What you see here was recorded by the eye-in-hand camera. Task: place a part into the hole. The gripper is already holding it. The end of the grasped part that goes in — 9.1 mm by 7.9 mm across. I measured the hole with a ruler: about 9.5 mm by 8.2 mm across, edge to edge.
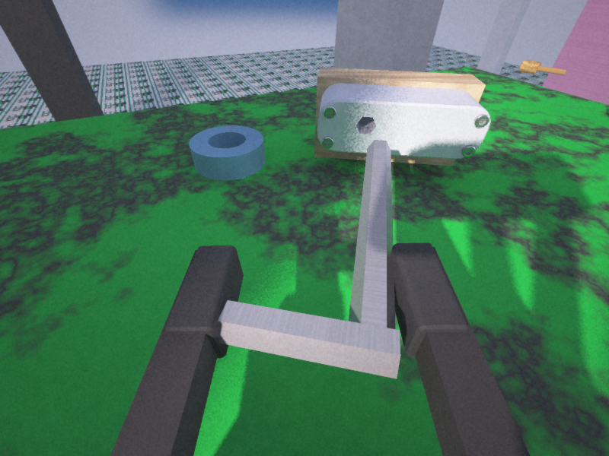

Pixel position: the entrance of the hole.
(366, 125)

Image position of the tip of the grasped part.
(378, 149)

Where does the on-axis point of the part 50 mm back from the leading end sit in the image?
(375, 234)

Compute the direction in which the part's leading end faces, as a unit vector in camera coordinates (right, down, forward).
[0.20, -0.65, 0.73]

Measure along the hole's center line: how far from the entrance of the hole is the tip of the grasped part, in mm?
28 mm

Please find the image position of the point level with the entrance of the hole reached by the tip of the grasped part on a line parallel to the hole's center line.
(373, 121)

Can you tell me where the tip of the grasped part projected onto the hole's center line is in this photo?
(370, 153)

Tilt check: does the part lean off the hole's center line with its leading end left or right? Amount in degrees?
right, 6 degrees

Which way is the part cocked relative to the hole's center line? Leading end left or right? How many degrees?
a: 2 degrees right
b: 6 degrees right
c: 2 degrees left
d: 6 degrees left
b

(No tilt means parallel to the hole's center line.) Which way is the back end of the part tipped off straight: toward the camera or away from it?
The back end is tipped toward the camera.

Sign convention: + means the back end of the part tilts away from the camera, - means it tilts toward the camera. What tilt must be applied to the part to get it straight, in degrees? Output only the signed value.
+2

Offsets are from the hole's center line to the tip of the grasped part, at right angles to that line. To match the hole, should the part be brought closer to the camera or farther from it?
Farther
